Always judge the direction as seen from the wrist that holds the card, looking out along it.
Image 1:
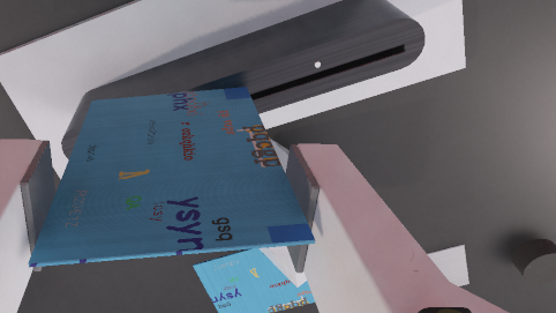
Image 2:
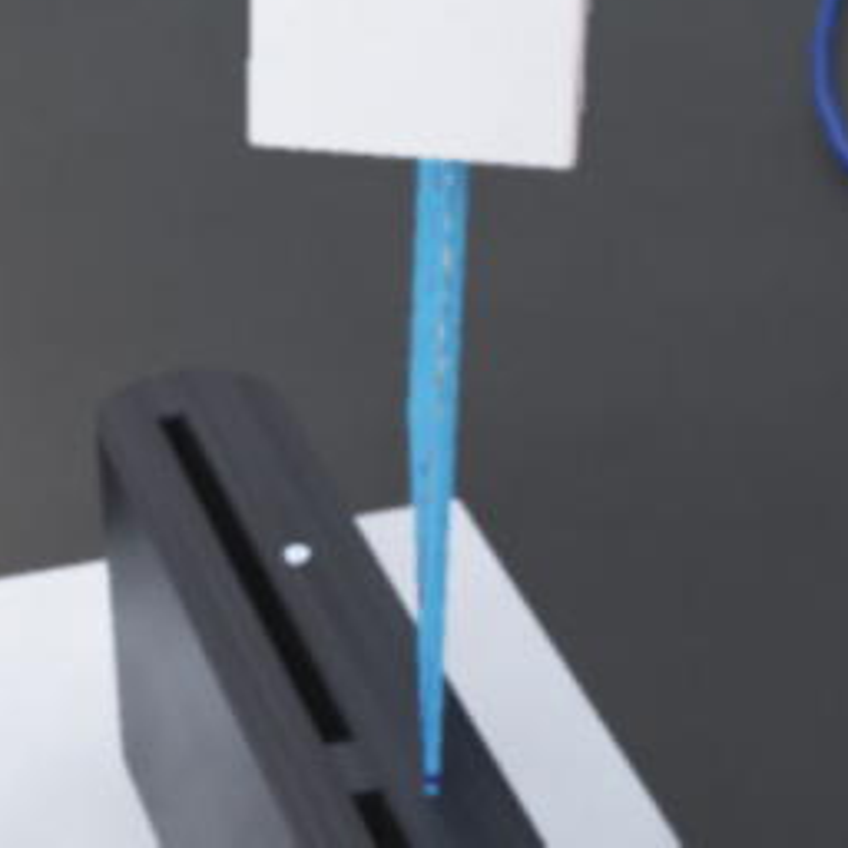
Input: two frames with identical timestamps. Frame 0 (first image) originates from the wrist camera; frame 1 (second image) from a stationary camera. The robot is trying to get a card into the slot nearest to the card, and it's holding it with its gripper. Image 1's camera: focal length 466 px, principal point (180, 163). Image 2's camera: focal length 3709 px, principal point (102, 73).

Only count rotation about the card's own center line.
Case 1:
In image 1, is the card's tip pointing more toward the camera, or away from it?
away
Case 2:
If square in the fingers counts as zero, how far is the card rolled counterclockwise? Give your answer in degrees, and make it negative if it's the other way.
+7
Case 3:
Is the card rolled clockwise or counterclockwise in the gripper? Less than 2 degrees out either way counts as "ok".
counterclockwise
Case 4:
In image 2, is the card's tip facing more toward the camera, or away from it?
away
